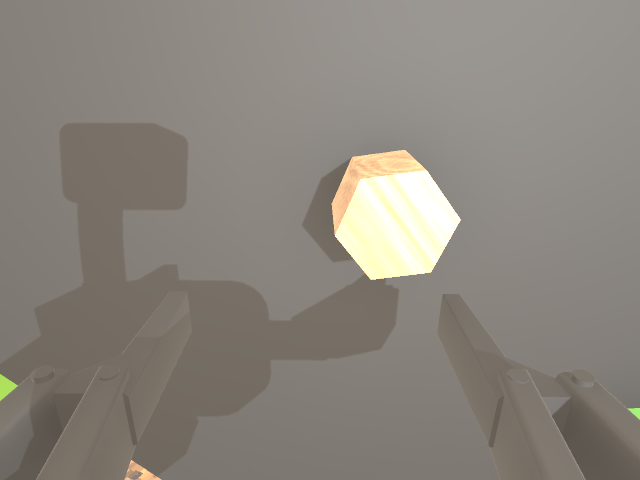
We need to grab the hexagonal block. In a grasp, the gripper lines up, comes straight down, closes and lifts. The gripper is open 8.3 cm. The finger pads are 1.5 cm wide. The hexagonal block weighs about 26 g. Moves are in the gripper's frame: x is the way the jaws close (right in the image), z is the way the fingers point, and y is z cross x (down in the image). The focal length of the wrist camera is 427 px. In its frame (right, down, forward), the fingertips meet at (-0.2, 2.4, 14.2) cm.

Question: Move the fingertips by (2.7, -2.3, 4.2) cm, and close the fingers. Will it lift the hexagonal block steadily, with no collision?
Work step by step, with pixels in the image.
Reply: Open fingertips: (279, 207) and (484, 209)
Their height above the table: 0.8 cm
Way in: clear.
The fingers overlap it by 2.9 cm from their tips.
Width at the pads: 4.1 cm
Once gripped, the pads press on it head-on.
Weight: about 26 g
Center of mass: (389, 210), 0.3 cm horizontally from the middle of where it's gripped
The pads can hold that.
Answer: Yes
